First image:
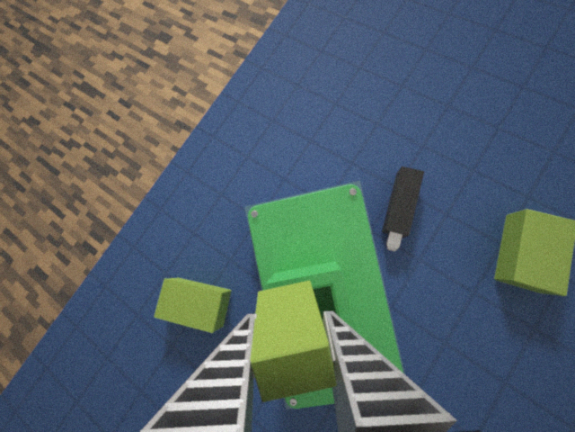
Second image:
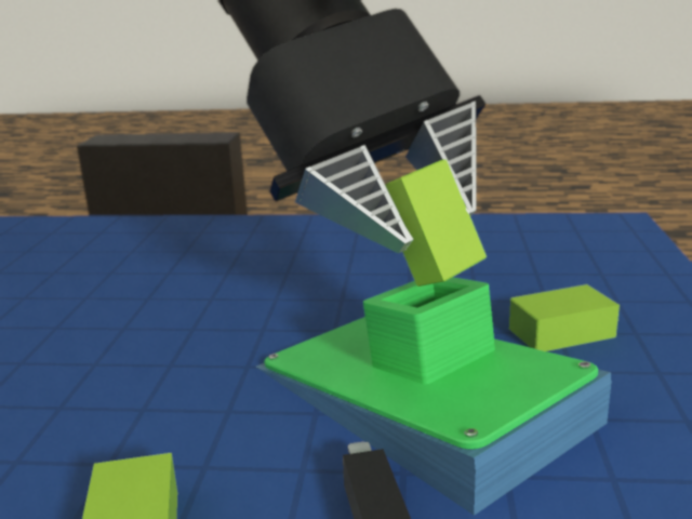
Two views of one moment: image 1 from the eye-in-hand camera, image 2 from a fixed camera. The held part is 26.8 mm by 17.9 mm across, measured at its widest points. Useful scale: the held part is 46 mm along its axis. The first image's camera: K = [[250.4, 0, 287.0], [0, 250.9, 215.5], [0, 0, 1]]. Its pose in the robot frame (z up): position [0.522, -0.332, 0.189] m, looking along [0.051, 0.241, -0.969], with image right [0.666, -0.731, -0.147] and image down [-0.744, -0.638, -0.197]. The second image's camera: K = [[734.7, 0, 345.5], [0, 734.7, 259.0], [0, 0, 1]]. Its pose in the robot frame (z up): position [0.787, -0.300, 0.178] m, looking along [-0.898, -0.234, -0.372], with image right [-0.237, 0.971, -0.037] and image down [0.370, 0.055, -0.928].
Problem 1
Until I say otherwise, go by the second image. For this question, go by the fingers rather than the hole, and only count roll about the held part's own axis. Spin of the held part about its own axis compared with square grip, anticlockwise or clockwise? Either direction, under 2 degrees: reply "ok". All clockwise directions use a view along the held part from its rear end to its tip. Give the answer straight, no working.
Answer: Anticlockwise
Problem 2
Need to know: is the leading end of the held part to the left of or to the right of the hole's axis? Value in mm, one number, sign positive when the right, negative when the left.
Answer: +12.3
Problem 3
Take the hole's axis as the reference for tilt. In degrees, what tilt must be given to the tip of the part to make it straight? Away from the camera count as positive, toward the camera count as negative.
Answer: +8°
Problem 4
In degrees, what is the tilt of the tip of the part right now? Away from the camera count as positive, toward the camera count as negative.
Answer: -8°
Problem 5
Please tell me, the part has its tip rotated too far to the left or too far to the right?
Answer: Too far to the right.
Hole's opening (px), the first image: [308, 309]
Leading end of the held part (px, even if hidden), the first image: [287, 300]
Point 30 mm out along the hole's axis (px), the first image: [306, 333]
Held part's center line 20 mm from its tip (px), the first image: [290, 325]
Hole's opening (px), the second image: [425, 292]
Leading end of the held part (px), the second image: [452, 272]
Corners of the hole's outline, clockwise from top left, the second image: [386, 299], [432, 280], [464, 286], [417, 306]
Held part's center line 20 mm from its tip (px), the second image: [434, 229]
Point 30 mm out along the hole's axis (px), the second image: [417, 225]
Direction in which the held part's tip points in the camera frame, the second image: [0.39, 0.92, 0.08]
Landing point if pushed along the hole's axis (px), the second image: [454, 289]
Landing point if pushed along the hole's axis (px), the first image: [289, 296]
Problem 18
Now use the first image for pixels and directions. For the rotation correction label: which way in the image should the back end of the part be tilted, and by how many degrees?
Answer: Left, 12°
